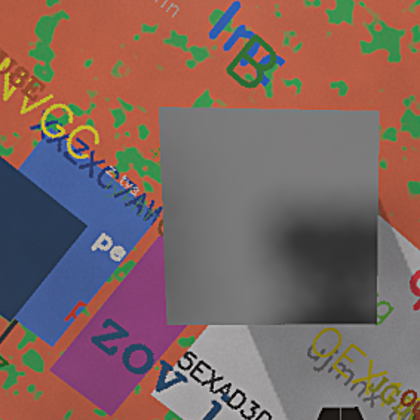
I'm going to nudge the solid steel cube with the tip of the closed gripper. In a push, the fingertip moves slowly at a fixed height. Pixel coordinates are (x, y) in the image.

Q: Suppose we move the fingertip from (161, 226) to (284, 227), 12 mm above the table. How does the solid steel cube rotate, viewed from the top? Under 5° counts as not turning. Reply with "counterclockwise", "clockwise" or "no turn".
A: no turn
